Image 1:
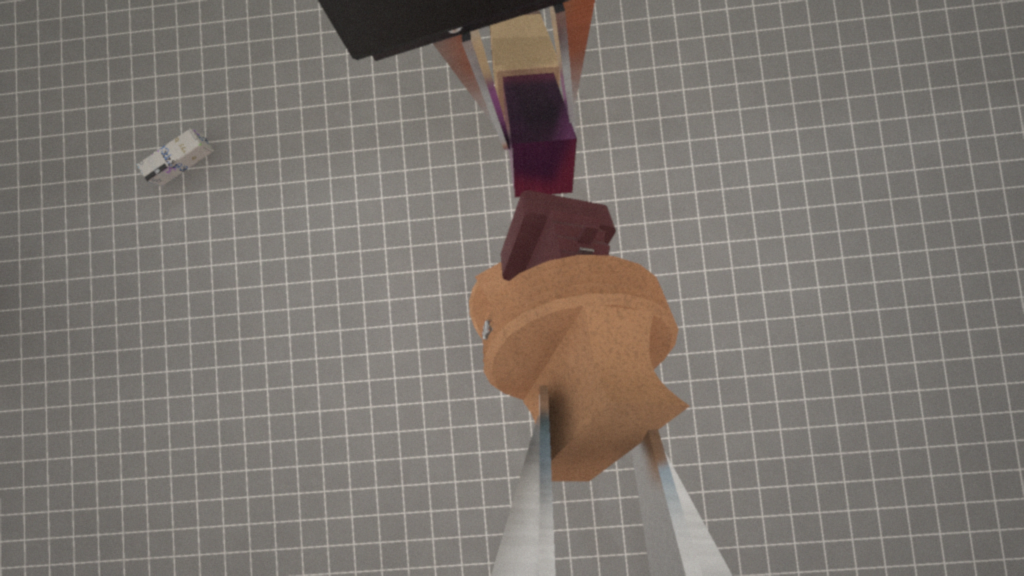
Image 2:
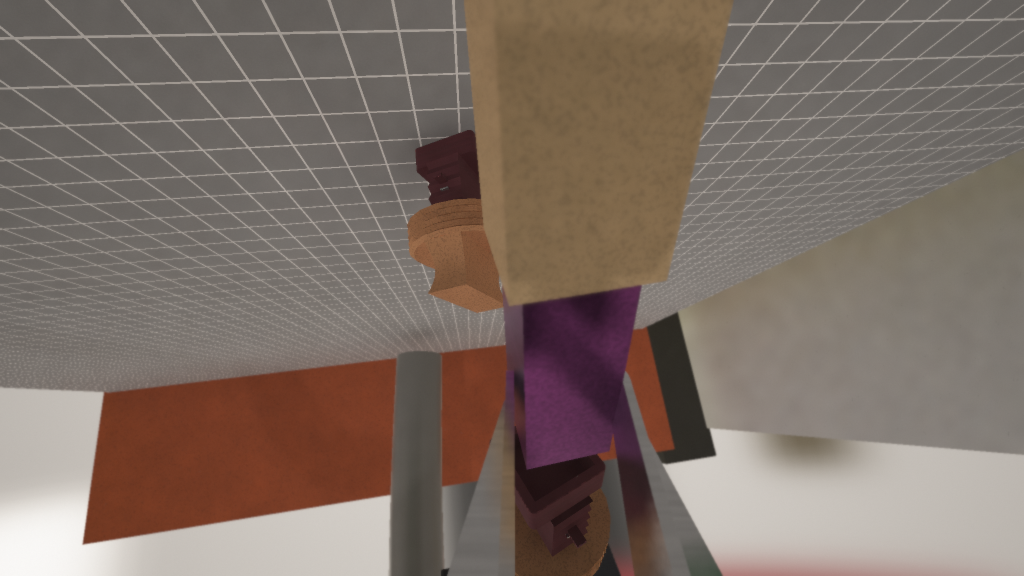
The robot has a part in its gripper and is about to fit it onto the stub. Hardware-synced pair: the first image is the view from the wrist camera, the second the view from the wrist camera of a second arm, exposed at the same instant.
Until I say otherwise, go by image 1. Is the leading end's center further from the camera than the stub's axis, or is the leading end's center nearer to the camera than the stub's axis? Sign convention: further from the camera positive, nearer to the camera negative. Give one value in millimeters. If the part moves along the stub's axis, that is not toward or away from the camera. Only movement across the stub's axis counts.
+7.6

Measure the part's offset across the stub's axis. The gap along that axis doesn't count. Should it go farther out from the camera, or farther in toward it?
Farther in toward the camera, 7.6 mm.

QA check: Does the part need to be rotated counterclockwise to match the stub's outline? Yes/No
Yes

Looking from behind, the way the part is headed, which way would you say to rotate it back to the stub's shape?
Counterclockwise.

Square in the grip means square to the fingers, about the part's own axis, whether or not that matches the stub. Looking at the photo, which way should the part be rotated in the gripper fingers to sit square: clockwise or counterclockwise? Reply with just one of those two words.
counterclockwise
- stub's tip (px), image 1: (544, 169)
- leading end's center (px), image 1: (551, 232)
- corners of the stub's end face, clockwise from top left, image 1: (512, 143), (577, 138), (572, 192), (514, 197)
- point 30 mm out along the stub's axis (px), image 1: (554, 216)
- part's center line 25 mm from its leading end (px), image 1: (562, 281)
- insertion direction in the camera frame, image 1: [-0.07, -0.75, 0.65]
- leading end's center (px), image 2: (545, 453)
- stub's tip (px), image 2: (556, 423)
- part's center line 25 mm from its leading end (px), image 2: (544, 487)
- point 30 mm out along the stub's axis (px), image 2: (553, 473)
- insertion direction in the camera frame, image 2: [-0.04, -0.80, -0.60]
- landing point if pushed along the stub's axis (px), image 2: (547, 404)
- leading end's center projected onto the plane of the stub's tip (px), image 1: (542, 186)

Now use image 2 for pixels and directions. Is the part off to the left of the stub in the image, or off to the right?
It's off to the left.
